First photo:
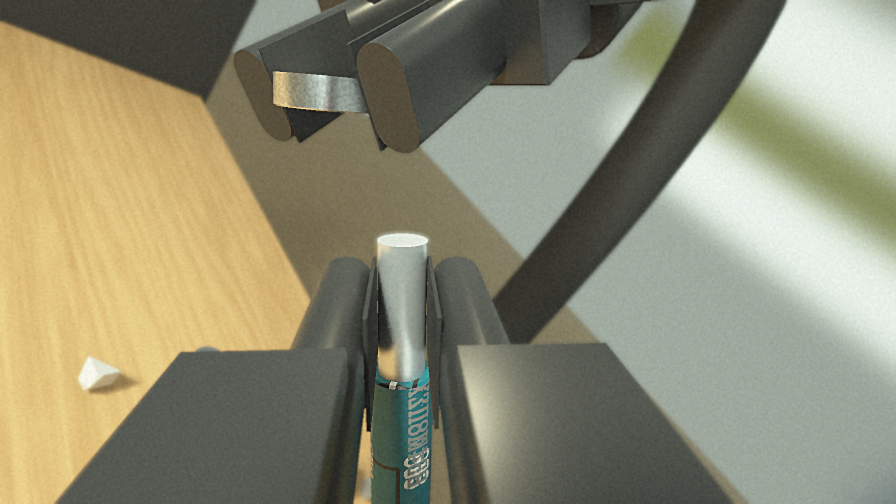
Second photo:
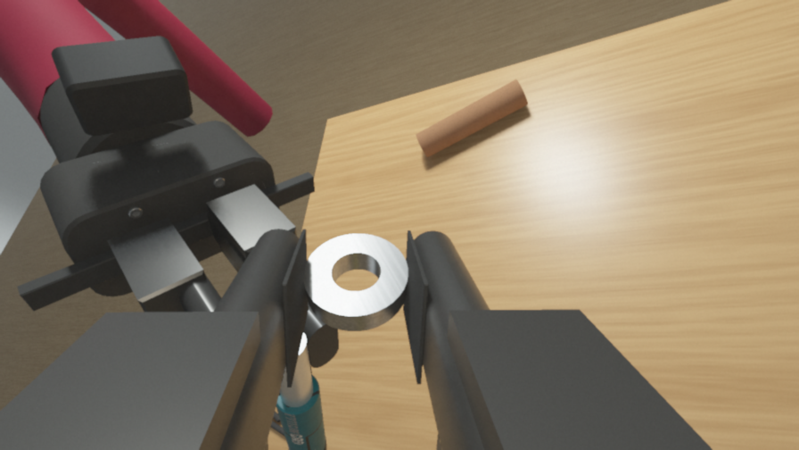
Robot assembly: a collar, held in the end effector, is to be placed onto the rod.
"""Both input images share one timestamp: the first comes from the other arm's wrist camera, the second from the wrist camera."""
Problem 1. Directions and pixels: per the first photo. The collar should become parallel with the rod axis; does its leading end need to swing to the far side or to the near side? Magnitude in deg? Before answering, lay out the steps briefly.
If it were straight, the collar would be seen about 90° from end-on
It's seen about 88° from end-on
Its back end leans 90 - 88 = 2° to the near side, so its leading end points to the far side
Answer: near side, 2°
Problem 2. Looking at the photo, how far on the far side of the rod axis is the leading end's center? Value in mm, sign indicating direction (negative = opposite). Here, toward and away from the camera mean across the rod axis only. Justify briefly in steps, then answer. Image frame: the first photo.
The first photo: leading end at (332, 109), rod at (402, 239)
The second photo: leading end at (357, 288), rod at (286, 342)
Let g be the gap along the axis, d the offset away from the first photo's camera, and s the offset to the right in the first photo
s ≈ -15.7 mm
In the first photo it looks 30.8 mm out along the axis: 0.96 g + 0.27 d + 0.02 s = 30.8
In the second photo it looks 8.9 mm out along the axis: 0.52 g - 0.78 d - 0.35 s = 8.9
Solving: g = 28.3 mm, d = 14.5 mm
Answer: 14.5
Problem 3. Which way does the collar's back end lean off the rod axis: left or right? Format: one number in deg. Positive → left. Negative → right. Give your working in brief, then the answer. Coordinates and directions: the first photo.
Leading end at (332, 109)
10 mm back along its center line: (333, 64)
If it were straight, that would be at (331, 64)
The difference has a component of 2.1 px right
At about 4.45 px/mm, that's 2.1 / 4.45 = 0.5 mm
Its back end leans asin(0.5 / 10) = 3° that way, so its leading end points left
Answer: -3
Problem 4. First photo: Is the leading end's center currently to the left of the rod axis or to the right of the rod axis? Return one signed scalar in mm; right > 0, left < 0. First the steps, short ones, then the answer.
Leading end at (332, 109), rod at (402, 239)
Gap along the axis ≈ 28.3 mm
Pushed straight on, it lands at (336, 225)
Its miss has a component of 65.5 px left
Scale that way ≈ 4.18 px/mm
Offset = 65.5 / 4.18 = 15.7 mm
Answer: -15.7
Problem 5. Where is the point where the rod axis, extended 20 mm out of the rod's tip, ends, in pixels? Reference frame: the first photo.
(403, 151)
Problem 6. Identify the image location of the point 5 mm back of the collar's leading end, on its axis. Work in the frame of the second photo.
(356, 276)
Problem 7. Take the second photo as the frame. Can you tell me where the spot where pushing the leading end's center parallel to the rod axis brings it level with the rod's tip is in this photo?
(356, 343)
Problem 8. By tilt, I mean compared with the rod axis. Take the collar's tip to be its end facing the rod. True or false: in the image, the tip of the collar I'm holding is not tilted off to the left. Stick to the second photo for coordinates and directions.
True
